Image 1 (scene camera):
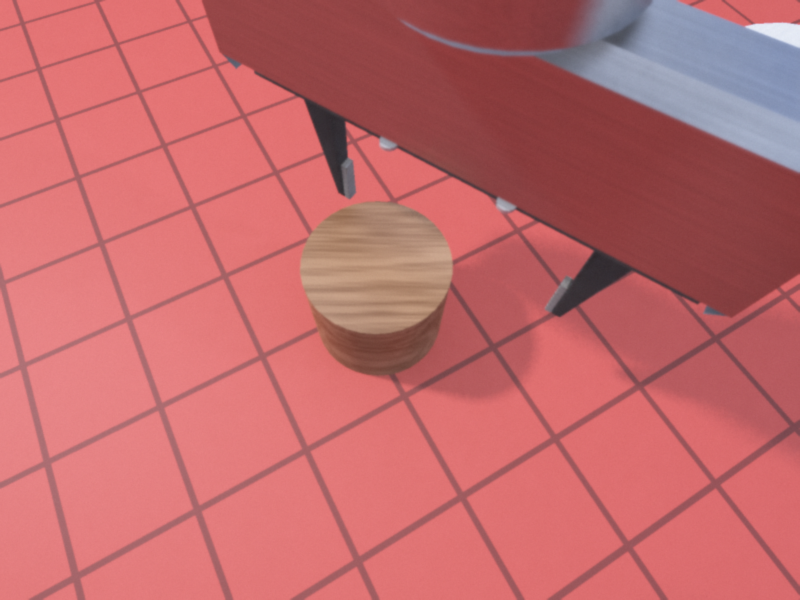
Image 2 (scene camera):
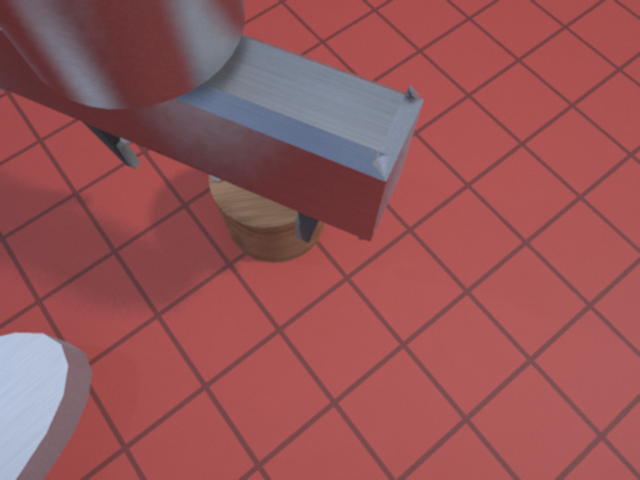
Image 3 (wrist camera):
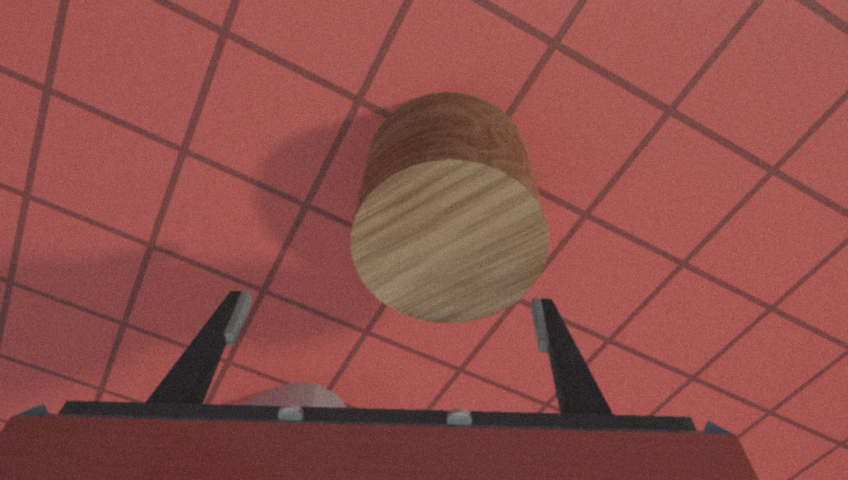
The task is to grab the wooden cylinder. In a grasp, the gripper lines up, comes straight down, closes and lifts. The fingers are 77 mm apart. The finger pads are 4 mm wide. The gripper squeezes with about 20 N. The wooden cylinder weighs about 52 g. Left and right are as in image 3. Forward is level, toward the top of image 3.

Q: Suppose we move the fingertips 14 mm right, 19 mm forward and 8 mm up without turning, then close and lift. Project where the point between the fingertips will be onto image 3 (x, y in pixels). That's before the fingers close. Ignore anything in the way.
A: [442, 261]

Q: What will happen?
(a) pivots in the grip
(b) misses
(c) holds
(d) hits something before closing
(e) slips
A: b
